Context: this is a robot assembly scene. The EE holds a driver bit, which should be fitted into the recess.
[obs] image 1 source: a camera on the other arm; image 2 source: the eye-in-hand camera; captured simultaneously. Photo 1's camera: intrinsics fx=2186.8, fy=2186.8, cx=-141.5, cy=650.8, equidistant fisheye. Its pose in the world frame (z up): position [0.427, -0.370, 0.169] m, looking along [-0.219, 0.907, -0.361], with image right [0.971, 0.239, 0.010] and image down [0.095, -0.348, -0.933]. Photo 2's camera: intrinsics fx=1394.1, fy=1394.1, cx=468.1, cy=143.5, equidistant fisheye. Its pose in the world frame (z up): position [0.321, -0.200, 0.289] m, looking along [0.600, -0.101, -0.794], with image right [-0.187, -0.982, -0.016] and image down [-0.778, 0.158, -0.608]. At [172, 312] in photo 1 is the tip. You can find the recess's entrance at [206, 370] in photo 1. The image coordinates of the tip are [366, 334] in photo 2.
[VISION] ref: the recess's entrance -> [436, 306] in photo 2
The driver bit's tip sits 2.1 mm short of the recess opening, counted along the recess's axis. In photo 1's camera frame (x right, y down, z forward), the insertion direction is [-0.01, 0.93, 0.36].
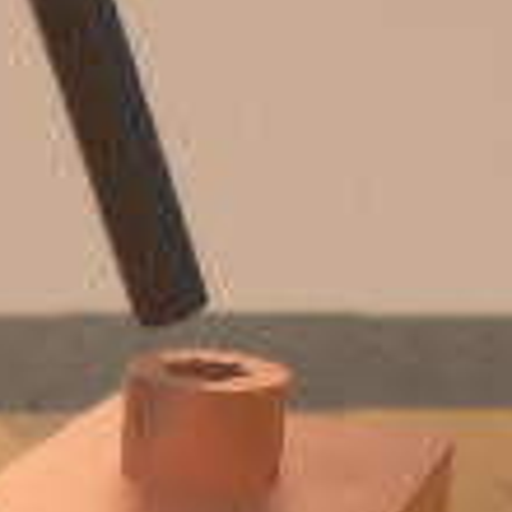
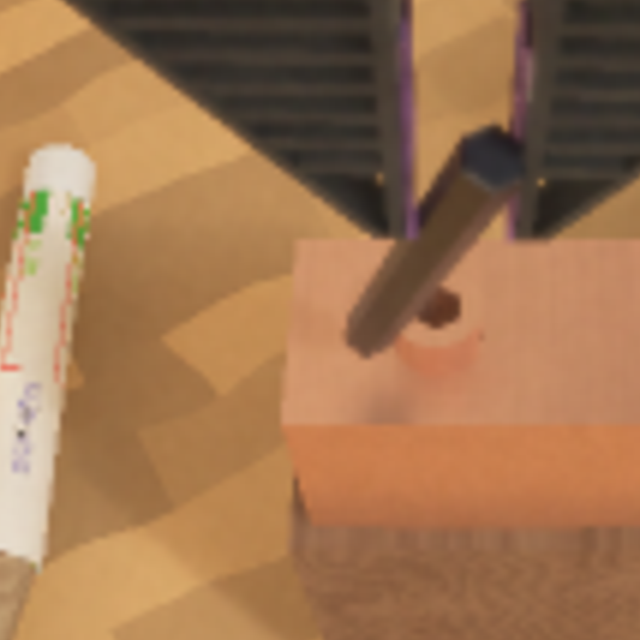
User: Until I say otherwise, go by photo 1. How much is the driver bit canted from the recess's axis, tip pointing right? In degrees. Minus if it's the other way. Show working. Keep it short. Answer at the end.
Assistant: Tip at [172, 312]
20 mm back along its center line: [96, 78]
If it were straight, that would be at [183, 60]
The difference has a component of 84.4 px left
At about 13.12 px/mm, that's 84.4 / 13.12 = 6.4 mm
Its tail end leans asin(6.4 / 20) = 19° that way, so its tip points right
Answer: 19
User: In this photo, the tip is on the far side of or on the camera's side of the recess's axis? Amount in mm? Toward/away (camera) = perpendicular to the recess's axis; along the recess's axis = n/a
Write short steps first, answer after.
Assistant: Photo 1: tip at [172, 312], recess at [206, 370]
Photo 2: tip at [366, 334], recess at [436, 306]
Let g be the gap along the axis, d the offset away from photo 1's camera, and s the offset to the right in photo 1
s ≈ -2.9 mm
In photo 1 it looks 4.4 mm out along the axis: 0.97 g + 0.23 d = 4.4
In photo 2 it looks -9.1 mm across the axis (right is positive): -0.98 d - 0.2 s = -9.1
Solving: g = 2.2 mm, d = 9.9 mm
Answer: far side, 9.9 mm
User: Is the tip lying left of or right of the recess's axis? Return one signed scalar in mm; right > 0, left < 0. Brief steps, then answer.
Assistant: Tip at [172, 312], recess at [206, 370]
Gap along the axis ≈ 2.1 mm
Pushed straight in, it lands at [170, 338]
Its miss has a component of 37.2 px left
Scale that way ≈ 12.99 px/mm
Offset = 37.2 / 12.99 = 2.9 mm
Answer: -2.9
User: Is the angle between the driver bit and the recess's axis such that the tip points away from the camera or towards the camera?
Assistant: away
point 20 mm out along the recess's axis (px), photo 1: [219, 103]
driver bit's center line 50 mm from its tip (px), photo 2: [454, 213]
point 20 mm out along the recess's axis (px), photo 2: [430, 221]
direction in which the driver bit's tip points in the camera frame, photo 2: [-0.23, 0.36, 0.90]
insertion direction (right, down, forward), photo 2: [0.02, 0.61, 0.79]
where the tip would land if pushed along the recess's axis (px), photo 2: [368, 342]
